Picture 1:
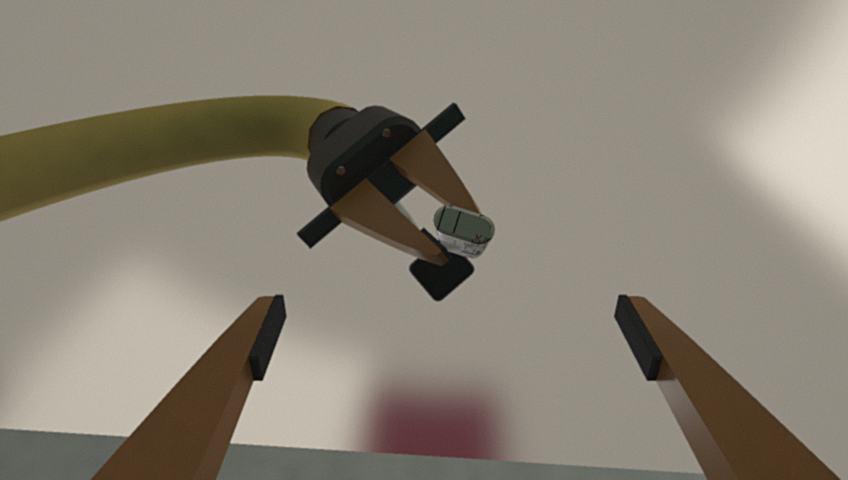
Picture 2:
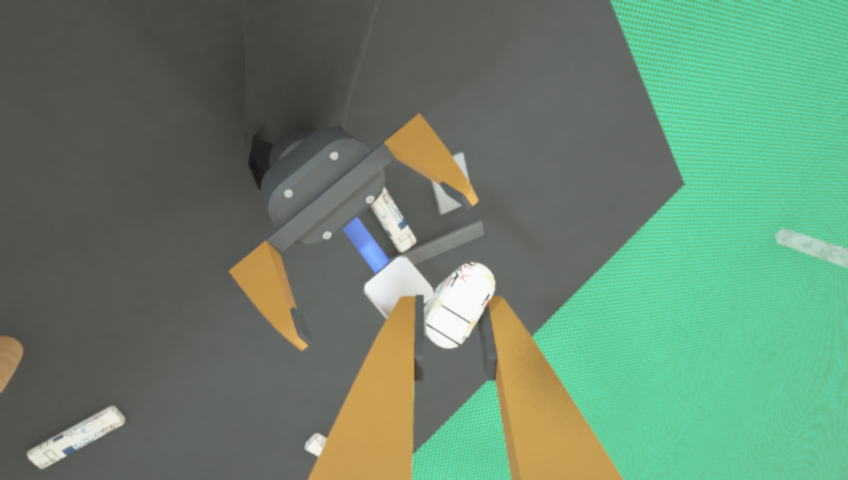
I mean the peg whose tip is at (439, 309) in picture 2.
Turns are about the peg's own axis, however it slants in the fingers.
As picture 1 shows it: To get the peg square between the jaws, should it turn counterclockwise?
no

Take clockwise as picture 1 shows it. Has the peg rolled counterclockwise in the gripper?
yes

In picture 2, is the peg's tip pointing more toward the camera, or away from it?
away
